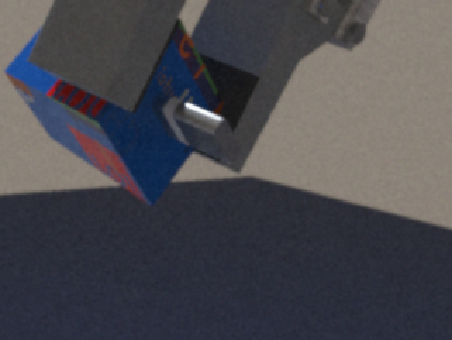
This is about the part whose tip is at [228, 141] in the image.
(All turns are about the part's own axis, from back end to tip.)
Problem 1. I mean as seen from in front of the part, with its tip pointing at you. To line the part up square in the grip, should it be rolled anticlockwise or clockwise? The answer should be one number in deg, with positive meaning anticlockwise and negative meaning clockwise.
18.9
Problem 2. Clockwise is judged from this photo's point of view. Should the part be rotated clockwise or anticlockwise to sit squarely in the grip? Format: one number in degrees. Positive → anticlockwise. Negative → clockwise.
18.9
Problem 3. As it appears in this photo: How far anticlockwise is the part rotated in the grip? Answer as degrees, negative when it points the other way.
-18.9
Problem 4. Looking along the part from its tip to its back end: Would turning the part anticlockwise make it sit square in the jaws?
yes
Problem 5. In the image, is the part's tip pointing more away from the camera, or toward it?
toward
